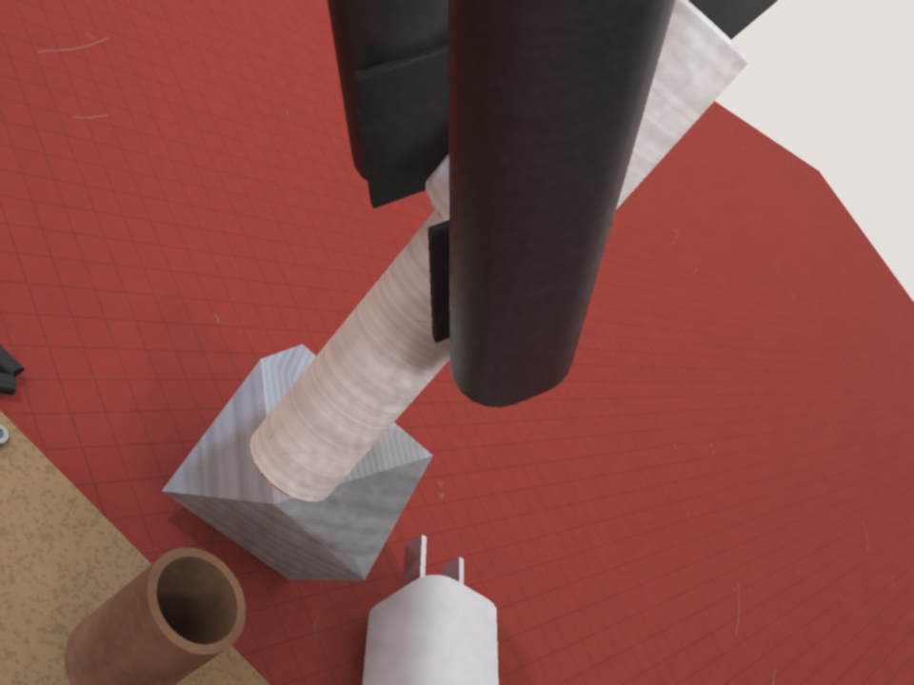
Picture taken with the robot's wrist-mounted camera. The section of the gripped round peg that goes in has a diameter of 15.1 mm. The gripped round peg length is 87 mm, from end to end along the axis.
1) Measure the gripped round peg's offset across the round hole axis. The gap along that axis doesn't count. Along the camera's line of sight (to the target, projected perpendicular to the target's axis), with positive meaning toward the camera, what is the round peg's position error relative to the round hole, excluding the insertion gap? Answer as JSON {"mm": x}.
{"mm": -3.9}
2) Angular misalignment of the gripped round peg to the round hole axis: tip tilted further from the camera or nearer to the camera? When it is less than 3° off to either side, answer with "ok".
Nearer
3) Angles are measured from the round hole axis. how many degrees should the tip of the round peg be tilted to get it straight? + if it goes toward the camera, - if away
-7°
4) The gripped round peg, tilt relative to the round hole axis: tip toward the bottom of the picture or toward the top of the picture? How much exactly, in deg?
10° down
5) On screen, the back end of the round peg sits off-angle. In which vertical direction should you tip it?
Down
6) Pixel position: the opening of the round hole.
[198, 599]
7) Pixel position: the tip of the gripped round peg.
[288, 468]
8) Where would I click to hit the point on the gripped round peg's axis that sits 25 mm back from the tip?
[383, 356]
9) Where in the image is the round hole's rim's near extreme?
[167, 624]
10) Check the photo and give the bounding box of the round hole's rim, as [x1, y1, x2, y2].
[156, 556, 237, 644]
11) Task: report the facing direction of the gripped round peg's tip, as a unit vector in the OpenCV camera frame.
[-0.62, 0.70, 0.36]
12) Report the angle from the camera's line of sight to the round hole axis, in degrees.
41
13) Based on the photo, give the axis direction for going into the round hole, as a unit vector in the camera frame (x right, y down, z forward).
[-0.69, 0.55, 0.47]
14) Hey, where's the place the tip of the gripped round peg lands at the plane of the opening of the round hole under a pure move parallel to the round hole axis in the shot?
[184, 550]
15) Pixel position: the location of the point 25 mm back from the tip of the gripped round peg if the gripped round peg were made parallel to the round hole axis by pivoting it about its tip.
[394, 383]
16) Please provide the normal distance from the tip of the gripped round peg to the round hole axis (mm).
8.8
